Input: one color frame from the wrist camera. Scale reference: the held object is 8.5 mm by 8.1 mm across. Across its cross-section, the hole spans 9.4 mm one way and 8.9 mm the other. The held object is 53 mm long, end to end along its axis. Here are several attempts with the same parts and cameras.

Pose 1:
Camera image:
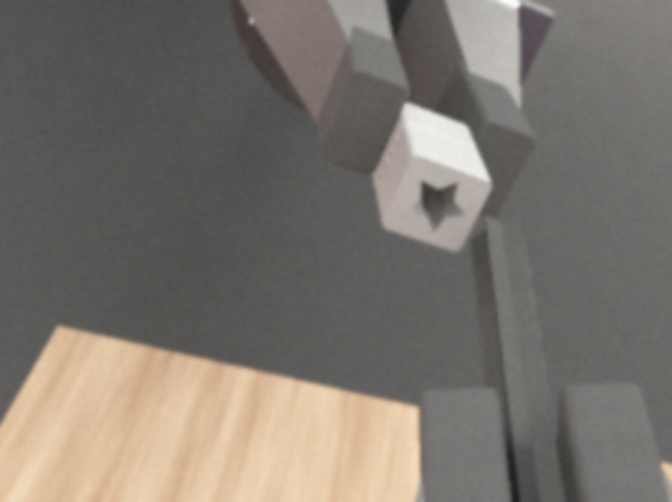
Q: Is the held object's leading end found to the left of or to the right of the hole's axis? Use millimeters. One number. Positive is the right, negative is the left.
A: 7

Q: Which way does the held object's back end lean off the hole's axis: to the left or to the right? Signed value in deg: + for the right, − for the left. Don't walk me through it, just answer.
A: -9

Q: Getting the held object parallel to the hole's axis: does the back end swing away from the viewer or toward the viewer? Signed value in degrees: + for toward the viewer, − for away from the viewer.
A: 12

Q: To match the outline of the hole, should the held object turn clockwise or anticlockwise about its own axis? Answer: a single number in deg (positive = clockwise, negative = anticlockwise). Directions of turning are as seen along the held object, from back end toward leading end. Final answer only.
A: 2
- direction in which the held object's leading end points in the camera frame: [-0.03, -0.74, 0.67]

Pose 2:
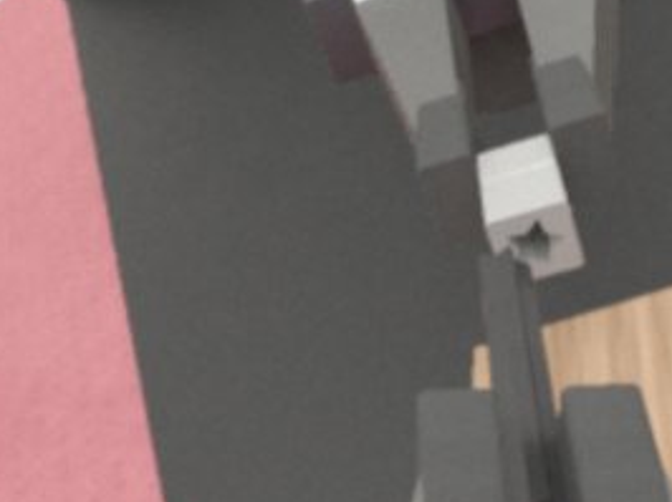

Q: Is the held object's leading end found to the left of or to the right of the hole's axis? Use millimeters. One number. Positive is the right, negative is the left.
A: -6

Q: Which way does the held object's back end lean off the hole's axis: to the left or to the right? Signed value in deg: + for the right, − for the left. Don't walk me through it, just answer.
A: 0

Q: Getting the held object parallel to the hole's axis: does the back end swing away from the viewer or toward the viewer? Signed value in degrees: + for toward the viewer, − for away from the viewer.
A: 0

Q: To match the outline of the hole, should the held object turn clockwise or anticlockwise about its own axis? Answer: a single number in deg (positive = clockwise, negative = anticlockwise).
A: -14
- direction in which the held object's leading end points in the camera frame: [0.00, -0.62, 0.79]

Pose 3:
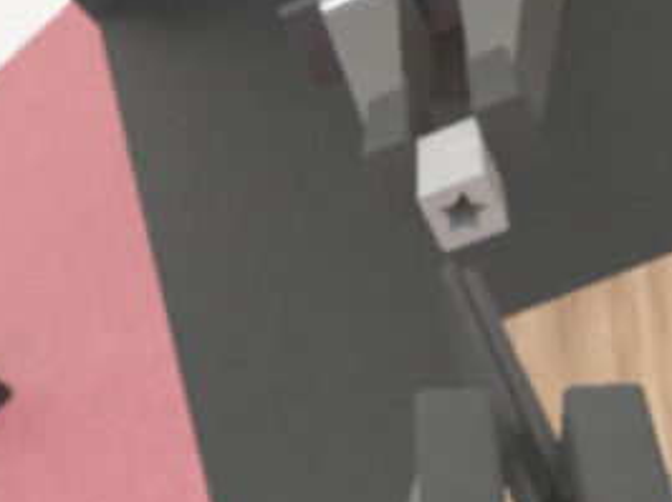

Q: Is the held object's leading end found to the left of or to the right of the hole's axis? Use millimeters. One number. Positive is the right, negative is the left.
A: -3

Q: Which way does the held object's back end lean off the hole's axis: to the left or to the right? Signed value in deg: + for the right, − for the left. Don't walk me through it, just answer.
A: 11

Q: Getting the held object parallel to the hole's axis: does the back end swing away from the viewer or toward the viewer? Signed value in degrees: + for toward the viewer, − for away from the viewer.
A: -2

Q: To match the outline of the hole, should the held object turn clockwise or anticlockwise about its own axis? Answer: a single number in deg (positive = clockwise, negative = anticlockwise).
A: -1
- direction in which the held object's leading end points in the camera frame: [-0.19, -0.56, 0.81]

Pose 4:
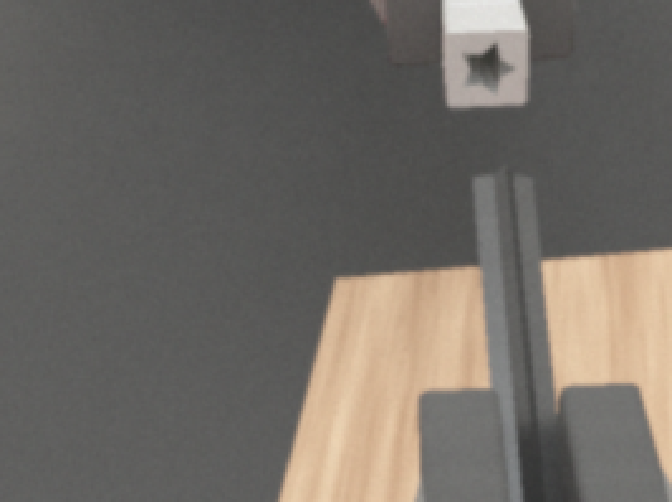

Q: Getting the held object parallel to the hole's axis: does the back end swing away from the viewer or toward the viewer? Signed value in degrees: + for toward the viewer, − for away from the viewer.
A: 27

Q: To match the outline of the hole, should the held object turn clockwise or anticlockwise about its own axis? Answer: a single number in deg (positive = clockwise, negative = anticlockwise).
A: 13
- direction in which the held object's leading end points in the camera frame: [-0.04, -0.90, 0.43]

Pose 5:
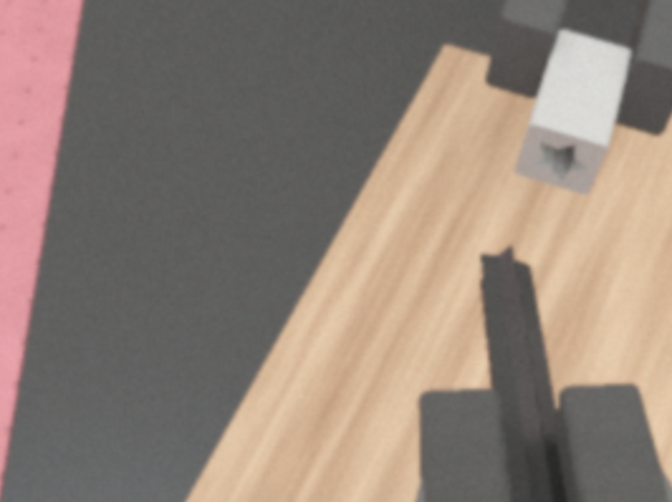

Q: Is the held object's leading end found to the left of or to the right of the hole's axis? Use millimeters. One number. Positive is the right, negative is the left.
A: -4

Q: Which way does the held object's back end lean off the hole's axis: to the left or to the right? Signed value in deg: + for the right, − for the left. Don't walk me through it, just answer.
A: 14

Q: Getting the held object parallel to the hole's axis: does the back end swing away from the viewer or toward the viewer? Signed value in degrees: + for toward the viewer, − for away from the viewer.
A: -22

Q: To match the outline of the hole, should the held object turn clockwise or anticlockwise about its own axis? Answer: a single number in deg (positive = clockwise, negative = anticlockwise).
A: 12
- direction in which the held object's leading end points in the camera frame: [0.00, -0.62, 0.79]

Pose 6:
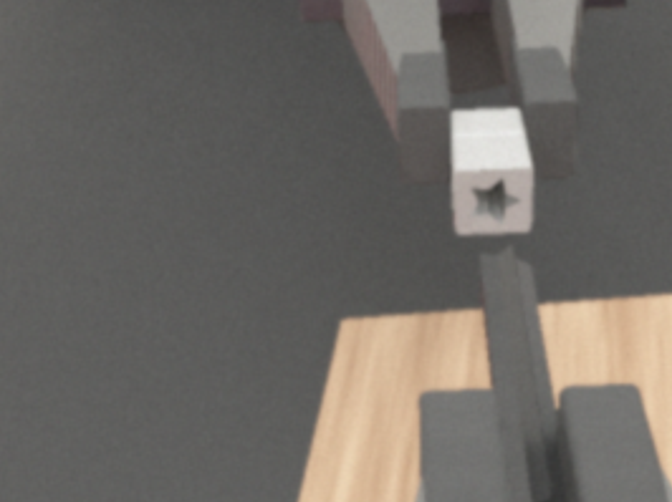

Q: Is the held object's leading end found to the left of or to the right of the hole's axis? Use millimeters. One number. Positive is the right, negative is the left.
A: 0

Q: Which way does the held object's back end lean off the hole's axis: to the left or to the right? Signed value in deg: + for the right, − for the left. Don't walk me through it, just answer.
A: 0

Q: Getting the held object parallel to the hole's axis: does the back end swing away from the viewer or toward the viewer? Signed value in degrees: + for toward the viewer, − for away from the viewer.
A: 0

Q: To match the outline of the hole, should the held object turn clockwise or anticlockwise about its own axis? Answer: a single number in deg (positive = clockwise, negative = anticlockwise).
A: 0
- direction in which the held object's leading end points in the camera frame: [0.00, -0.62, 0.79]

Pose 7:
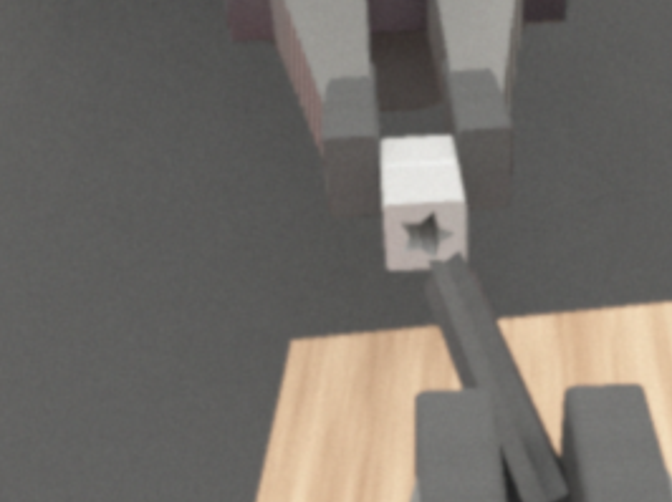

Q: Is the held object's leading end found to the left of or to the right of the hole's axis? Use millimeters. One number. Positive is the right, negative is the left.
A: 3

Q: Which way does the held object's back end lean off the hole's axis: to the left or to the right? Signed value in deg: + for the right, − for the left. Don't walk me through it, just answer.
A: 8

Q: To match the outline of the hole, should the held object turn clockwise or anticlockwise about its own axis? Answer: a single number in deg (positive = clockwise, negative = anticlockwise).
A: -8
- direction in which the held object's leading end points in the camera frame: [-0.19, -0.59, 0.78]

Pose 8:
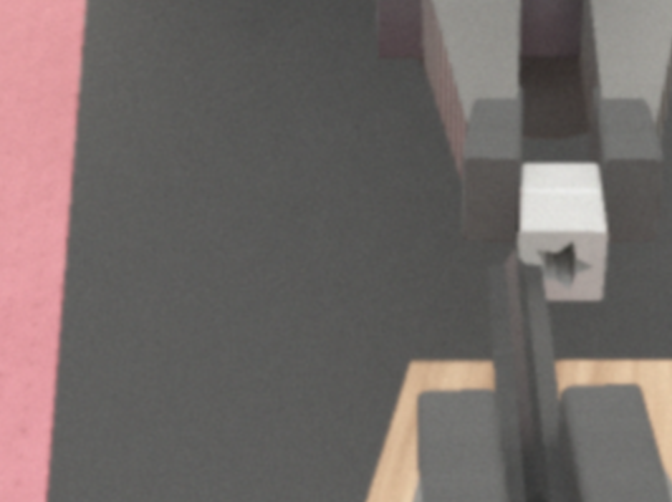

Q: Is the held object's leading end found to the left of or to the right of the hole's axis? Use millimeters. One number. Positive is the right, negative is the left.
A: -7

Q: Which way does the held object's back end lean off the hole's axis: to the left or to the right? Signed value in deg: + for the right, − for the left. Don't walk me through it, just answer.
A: 4

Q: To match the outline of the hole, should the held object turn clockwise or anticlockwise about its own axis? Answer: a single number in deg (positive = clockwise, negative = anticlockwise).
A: 19
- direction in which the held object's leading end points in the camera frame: [0.03, -0.59, 0.81]
